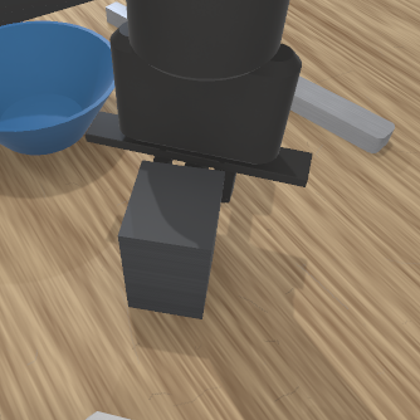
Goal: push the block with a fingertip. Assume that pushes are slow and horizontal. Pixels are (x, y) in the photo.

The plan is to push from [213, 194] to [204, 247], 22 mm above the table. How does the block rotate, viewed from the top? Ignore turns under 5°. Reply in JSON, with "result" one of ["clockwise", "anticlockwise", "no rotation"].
{"result": "clockwise"}
